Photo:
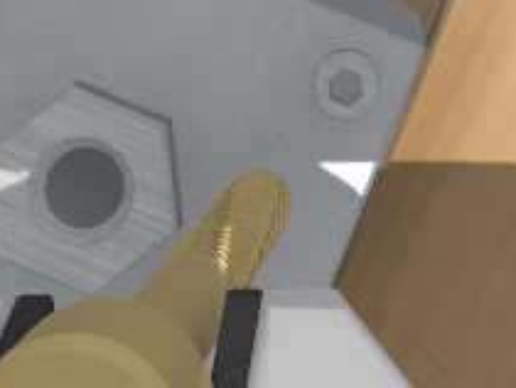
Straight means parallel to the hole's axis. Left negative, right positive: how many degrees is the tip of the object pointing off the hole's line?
5°
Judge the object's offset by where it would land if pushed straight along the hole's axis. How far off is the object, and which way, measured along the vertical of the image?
0.9 mm toward the bottom
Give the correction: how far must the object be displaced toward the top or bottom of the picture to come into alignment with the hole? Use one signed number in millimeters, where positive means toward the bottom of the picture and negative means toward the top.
-0.9 mm
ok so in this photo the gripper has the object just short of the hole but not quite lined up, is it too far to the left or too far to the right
too far to the right
